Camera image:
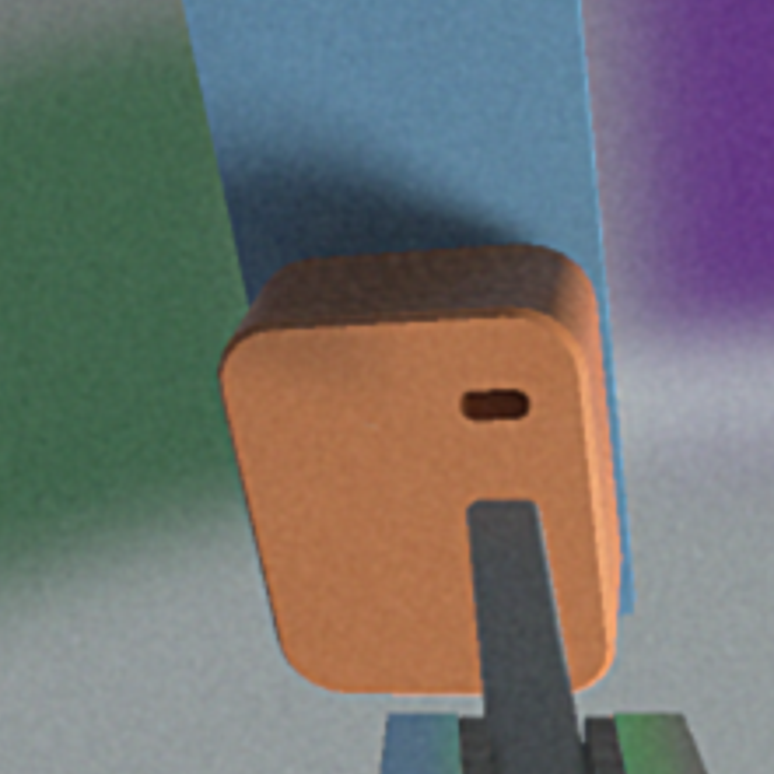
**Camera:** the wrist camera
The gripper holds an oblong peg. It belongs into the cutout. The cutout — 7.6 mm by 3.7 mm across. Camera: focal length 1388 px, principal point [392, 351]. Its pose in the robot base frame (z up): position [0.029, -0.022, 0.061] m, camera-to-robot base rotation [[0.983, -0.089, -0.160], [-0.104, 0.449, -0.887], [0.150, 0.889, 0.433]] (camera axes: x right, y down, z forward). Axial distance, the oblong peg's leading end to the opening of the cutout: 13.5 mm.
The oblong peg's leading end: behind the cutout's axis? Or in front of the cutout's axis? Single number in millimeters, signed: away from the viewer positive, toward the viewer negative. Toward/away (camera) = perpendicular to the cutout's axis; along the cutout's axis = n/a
3.5
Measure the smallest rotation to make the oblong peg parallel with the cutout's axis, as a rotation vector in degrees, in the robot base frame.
[1, 0, 11]
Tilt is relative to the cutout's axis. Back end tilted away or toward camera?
toward
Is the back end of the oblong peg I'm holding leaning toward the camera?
Yes.
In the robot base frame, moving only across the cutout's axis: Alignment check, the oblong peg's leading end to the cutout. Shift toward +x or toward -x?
-x
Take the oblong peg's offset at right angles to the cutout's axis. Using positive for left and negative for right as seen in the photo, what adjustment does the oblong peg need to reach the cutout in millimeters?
+3.1 mm
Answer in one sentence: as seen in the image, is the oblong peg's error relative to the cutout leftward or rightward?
Its error is rightward.
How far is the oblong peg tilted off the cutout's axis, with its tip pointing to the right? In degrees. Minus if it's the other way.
-10
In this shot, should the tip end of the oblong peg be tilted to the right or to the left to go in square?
It should be tilted to the right.
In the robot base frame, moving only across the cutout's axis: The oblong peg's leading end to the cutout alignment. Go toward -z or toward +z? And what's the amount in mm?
-z, 4.3 mm
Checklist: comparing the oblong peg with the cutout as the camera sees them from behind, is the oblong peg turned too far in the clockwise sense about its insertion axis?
Yes
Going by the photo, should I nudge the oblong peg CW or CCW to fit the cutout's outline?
Nudge it 9° CCW.
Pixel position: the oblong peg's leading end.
[502, 512]
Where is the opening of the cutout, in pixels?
[494, 405]
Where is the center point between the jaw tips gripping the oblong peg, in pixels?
[532, 762]
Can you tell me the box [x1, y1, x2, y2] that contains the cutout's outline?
[458, 388, 531, 421]
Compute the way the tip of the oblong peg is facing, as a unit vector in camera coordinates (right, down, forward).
[0.00, -0.43, 0.90]
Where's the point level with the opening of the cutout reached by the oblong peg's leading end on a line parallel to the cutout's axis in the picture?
[517, 440]
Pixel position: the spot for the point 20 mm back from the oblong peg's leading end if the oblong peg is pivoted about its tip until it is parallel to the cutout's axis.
[475, 646]
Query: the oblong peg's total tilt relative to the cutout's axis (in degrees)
11°
